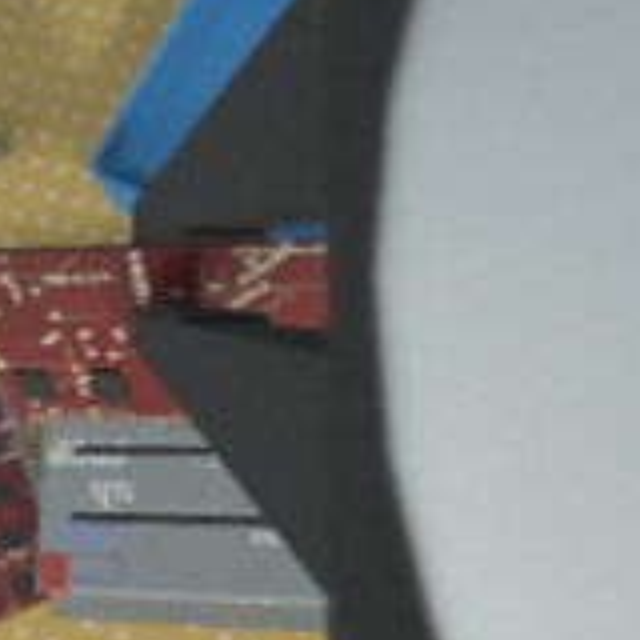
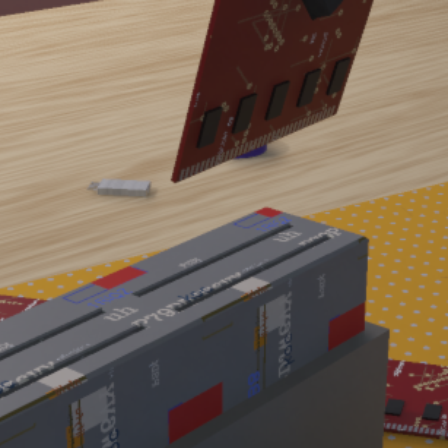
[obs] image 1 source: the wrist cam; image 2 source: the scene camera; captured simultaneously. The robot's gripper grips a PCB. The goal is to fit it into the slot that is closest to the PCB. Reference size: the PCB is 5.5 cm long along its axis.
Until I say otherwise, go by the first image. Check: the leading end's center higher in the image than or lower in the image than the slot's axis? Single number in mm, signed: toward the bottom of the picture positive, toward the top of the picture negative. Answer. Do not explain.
0.2

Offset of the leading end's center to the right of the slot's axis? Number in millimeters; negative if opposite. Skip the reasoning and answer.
0.1

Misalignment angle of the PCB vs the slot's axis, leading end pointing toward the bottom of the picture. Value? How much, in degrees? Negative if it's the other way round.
19

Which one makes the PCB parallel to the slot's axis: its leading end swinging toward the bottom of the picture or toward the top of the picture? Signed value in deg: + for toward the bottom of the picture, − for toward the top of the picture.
-19
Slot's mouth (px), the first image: (228, 449)
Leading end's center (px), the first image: (200, 422)
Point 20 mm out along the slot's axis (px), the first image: (214, 435)
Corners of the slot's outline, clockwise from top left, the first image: (77, 444), (393, 445), (393, 455), (76, 453)
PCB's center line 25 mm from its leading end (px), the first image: (182, 351)
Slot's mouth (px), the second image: (258, 270)
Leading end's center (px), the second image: (258, 145)
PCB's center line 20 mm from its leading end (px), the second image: (276, 83)
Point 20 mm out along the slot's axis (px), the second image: (259, 205)
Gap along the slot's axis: 37.4 mm
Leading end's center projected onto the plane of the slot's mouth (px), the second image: (257, 269)
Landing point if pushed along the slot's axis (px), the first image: (229, 450)

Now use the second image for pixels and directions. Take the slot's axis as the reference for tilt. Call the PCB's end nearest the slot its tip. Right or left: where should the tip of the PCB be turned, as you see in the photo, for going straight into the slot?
right

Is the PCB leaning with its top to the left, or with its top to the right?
Top to the right
